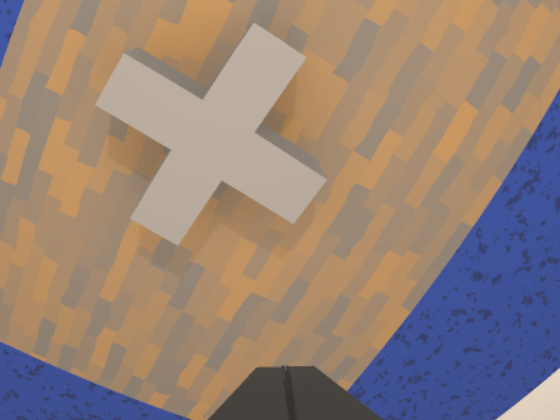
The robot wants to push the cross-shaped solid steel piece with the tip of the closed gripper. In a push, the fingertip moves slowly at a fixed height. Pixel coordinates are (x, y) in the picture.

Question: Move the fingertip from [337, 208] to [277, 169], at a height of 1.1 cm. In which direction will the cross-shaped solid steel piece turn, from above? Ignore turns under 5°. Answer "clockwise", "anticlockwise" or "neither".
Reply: neither
